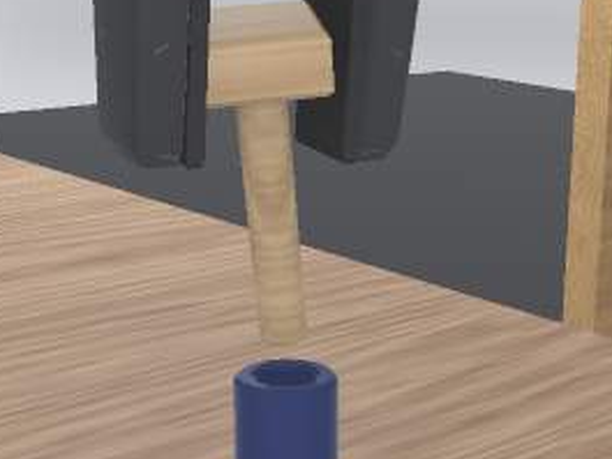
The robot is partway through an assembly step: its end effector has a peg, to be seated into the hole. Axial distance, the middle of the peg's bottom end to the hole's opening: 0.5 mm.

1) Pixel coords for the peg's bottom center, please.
[283, 337]
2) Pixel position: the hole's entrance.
[285, 374]
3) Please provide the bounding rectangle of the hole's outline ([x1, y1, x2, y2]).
[254, 364, 317, 384]
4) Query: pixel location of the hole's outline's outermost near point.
[286, 384]
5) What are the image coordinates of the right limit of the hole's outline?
[317, 373]
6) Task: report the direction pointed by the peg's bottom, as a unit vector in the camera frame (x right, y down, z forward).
[0.02, 0.87, 0.49]
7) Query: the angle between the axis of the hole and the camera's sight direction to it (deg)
71
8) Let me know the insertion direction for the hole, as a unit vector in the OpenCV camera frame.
[-0.03, 0.94, 0.33]
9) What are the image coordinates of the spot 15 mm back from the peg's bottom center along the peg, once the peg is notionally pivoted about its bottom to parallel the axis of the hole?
[282, 162]
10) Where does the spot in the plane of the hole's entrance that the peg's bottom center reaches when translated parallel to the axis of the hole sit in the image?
[283, 342]
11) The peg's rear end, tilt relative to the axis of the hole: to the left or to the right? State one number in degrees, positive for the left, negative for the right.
4
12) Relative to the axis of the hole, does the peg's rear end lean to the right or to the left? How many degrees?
4° left
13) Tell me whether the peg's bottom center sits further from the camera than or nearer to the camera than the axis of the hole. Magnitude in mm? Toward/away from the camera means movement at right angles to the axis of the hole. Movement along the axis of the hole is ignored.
8 mm further
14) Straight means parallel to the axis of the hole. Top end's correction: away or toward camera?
away
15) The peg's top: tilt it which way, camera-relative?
Away from the camera.
